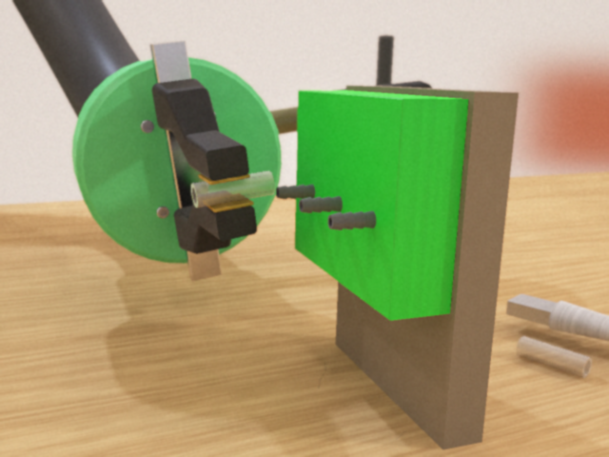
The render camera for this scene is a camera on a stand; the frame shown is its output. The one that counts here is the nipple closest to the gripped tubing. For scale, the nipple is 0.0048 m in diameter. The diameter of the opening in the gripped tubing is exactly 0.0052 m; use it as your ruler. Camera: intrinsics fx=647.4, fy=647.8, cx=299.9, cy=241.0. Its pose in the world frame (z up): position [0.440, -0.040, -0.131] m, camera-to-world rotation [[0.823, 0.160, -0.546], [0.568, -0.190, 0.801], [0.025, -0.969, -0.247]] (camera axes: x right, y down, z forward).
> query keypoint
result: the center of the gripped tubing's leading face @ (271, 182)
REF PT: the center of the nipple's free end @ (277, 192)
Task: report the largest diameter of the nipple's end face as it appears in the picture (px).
12 px
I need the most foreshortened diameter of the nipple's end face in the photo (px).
4 px
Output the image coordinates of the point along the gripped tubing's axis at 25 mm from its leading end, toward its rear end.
(195, 195)
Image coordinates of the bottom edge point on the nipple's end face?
(277, 198)
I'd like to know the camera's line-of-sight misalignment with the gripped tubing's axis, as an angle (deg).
72°
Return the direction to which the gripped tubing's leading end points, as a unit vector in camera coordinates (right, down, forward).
[0.92, -0.19, 0.34]
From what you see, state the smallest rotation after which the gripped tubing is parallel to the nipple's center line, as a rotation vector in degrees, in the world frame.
[-6, 4, -2]
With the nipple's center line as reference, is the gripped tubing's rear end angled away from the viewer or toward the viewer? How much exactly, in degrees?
toward, 1°
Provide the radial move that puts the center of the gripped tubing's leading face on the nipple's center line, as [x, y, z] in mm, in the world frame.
[-0.1, 0.0, -3.4]
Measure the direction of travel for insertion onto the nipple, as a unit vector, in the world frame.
[0.58, 0.82, 0.00]
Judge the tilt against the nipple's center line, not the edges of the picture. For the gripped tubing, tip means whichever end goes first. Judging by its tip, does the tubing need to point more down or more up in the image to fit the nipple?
down
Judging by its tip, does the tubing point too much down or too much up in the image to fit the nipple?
up
